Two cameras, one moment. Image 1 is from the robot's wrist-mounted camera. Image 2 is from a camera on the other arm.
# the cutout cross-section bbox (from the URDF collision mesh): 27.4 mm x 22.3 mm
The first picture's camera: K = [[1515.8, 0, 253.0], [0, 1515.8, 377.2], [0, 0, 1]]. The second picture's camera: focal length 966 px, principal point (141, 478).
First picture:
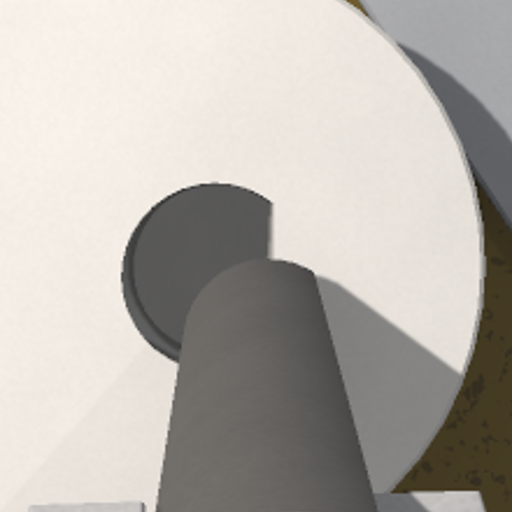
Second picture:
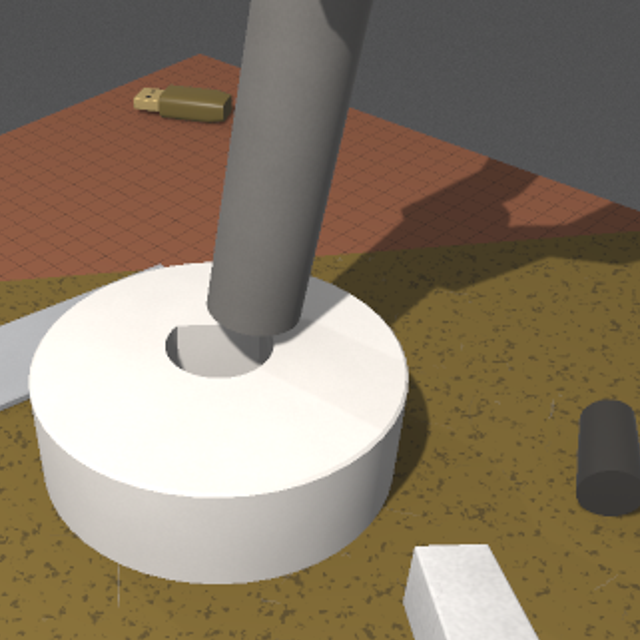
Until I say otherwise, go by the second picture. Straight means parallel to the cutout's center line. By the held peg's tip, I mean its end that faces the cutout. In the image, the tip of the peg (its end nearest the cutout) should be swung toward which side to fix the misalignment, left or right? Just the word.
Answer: right
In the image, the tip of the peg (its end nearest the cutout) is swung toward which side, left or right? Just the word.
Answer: left
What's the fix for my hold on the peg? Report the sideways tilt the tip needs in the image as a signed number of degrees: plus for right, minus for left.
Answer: 8°
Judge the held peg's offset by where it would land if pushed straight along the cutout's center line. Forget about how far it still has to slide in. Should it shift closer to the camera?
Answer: Yes
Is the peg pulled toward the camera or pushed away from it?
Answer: pushed
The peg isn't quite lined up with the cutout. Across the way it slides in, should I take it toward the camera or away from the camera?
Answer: toward
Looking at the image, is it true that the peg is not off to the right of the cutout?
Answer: No
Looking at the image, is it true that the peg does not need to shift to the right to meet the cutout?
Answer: Yes
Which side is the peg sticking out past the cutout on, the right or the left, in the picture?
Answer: right
